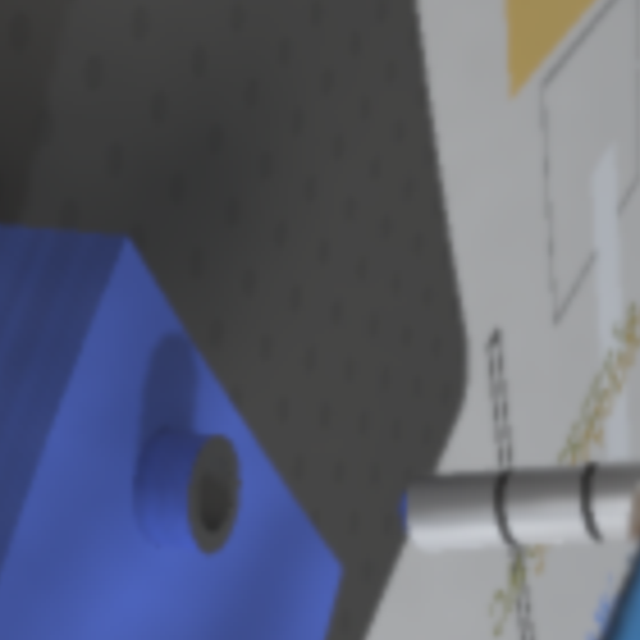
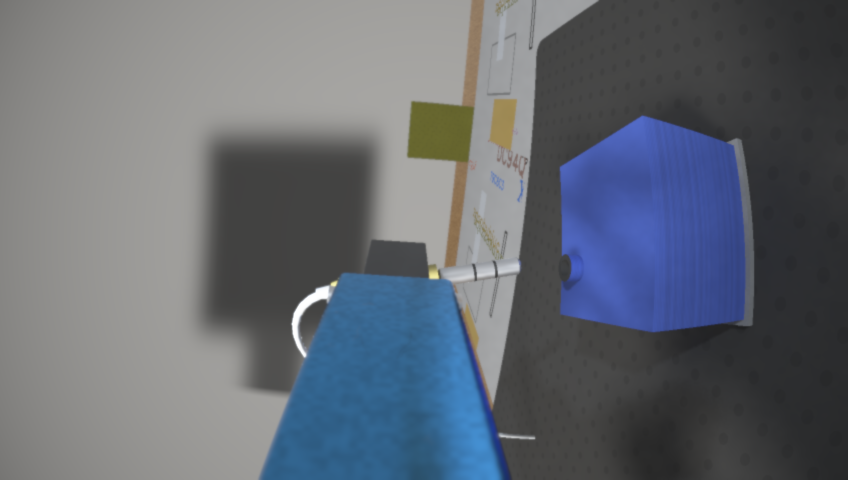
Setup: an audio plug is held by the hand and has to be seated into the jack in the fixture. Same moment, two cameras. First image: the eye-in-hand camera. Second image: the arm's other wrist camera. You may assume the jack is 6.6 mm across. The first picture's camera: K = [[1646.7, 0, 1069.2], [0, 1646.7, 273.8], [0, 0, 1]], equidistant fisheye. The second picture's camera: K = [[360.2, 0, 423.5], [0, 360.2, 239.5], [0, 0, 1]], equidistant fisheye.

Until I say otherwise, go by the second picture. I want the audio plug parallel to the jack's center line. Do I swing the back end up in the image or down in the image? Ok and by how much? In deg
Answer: 10.4° up
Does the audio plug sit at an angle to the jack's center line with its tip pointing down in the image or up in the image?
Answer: up
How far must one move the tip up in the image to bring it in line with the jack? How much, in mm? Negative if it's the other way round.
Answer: 0
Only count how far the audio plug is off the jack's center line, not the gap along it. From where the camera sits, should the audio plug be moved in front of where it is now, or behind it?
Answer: in front
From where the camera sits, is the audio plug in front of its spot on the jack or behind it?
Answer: behind
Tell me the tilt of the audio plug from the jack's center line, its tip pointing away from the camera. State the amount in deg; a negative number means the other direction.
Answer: -4.8
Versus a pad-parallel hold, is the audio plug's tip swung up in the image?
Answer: yes
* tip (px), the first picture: x=412, y=512
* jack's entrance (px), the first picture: x=214, y=494
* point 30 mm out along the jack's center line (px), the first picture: x=539, y=534
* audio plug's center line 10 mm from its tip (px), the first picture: x=520, y=506
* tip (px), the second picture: x=519, y=265
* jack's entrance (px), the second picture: x=564, y=267
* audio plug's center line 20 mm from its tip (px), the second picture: x=465, y=273
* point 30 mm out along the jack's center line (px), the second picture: x=489, y=265
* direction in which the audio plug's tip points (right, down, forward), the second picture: [0.99, -0.14, 0.03]
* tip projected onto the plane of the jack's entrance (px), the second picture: x=563, y=266
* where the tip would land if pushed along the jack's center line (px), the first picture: x=219, y=488
